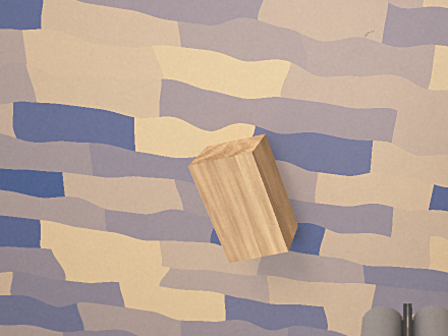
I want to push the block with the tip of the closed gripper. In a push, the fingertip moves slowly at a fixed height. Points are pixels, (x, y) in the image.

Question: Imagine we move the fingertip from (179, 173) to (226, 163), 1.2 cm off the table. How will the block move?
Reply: It slides, and turns clockwise by about 30° (seen from above).
